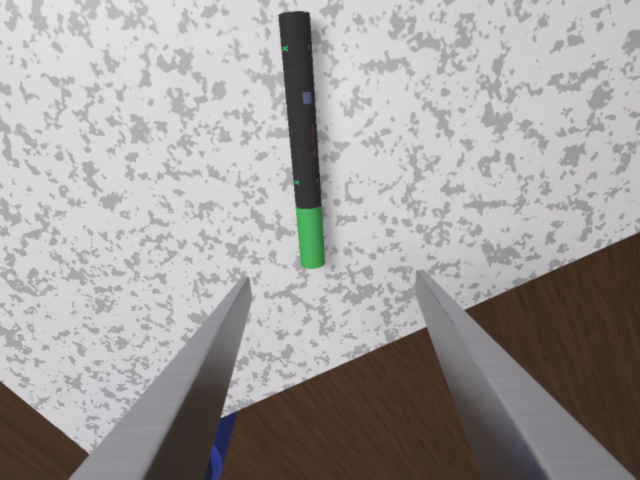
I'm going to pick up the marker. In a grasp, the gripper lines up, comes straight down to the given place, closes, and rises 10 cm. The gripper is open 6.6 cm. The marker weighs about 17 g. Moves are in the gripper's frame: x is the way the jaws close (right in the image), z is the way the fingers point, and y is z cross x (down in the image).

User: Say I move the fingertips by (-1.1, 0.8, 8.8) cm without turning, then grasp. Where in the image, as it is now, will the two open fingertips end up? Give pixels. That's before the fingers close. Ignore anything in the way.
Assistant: (261, 226) and (365, 222)

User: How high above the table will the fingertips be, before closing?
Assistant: 0.5 cm

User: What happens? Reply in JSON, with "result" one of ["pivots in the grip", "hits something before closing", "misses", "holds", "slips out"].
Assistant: {"result": "holds"}

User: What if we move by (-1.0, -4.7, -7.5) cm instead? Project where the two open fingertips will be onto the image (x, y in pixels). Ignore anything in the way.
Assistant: (62, 280) and (476, 264)

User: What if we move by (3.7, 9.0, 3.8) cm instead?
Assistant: (342, 381) and (454, 378)

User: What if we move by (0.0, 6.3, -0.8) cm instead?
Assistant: (264, 416) and (411, 413)

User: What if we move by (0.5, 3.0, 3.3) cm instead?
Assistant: (278, 303) and (406, 298)

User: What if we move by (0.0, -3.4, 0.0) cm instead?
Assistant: (239, 205) and (420, 197)

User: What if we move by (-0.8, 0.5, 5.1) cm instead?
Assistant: (255, 247) and (377, 242)

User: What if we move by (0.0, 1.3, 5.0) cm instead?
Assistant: (271, 259) and (392, 255)
